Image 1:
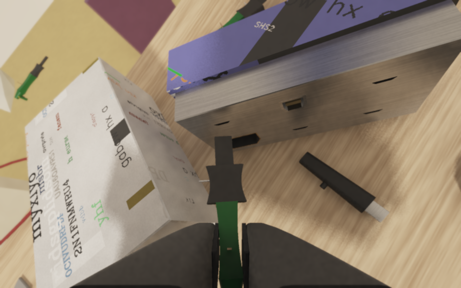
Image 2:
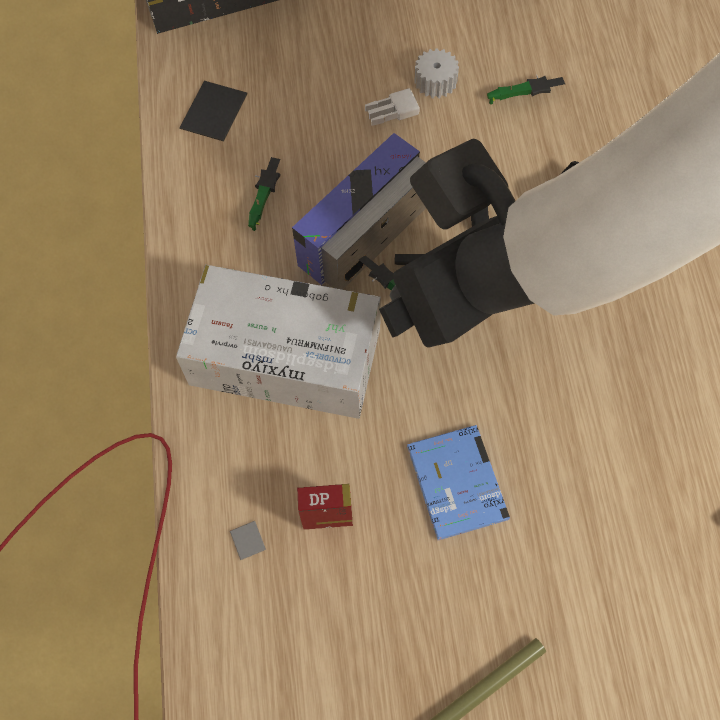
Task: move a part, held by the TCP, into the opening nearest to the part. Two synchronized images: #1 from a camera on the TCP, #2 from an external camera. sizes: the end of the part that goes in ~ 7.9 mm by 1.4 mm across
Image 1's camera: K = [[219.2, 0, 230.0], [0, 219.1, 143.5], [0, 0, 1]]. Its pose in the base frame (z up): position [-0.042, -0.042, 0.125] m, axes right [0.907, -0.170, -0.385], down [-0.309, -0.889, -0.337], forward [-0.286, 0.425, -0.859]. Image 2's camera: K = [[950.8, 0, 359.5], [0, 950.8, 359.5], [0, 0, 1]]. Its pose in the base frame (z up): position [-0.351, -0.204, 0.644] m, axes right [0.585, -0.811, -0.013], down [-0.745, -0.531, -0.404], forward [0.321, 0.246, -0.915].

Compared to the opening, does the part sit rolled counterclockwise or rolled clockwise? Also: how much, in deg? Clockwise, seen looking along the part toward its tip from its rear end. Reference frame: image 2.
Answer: 23° clockwise
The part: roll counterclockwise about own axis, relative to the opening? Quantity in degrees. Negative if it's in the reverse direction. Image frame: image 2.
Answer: -23
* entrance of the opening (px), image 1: [222, 123]
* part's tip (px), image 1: [223, 136]
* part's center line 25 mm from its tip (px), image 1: [226, 191]
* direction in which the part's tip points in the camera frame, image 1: [-0.07, -0.92, 0.38]
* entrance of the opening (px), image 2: [354, 252]
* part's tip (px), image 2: [361, 258]
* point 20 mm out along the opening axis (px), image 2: [374, 268]
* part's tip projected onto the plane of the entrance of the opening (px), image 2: [354, 252]
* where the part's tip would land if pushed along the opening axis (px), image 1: [222, 123]
